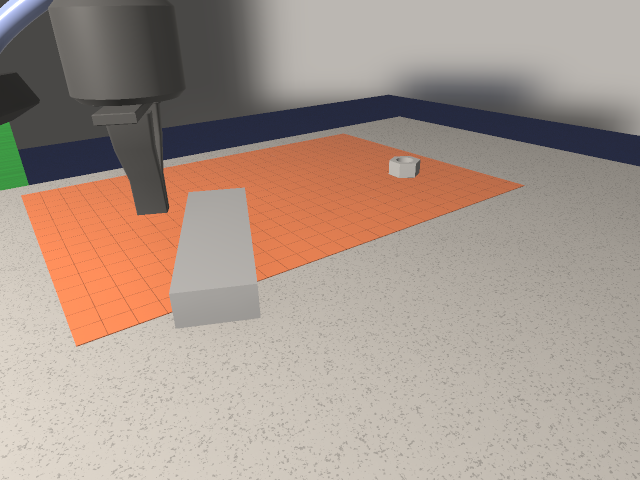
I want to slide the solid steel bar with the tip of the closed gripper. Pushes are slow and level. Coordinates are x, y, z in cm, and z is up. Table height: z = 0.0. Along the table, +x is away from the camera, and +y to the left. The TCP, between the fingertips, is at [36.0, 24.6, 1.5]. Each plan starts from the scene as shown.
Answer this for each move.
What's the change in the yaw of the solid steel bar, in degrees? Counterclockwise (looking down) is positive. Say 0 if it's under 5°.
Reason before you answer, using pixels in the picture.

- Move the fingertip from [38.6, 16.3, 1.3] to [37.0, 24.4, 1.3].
Center of mass: [217, 242]
Path: [272, 198] to [160, 208]
Looking along the push, its line passes 6.3 cm right of the center of mass.
Pushing on the right turns it counterclockwise.
Answer: 42

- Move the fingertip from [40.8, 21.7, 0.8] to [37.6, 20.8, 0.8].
Center of mass: [217, 242]
Path: [209, 195] to [211, 209]
The line of the push goes through the center of mass.
That leaves almost no lever to turn it.
Answer: 0

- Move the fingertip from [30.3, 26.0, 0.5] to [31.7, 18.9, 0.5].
Center of mass: [217, 242]
Path: [102, 262] to [222, 250]
The line of the push goes through the center of mass.
That leaves almost no lever to turn it.
Answer: 0

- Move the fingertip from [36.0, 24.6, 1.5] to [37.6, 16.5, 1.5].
Center of mass: [217, 242]
Path: [153, 211] to [268, 201]
Looking along the push, its line passes 5.4 cm left of the center of mass.
Pushing on the left turns it clockwise.
Answer: -42

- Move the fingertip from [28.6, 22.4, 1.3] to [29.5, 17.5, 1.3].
Center of mass: [217, 242]
Path: [149, 263] to [238, 254]
Looking along the push, its line passes 2.4 cm right of the center of mass.
Pushing on the right turns it counterclockwise.
Answer: 32

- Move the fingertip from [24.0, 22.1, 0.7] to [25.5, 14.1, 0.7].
Center of mass: [217, 242]
Path: [127, 319] to [293, 299]
Looking along the push, its line passes 6.9 cm right of the center of mass.
Pushing on the right turns it counterclockwise.
Answer: 39
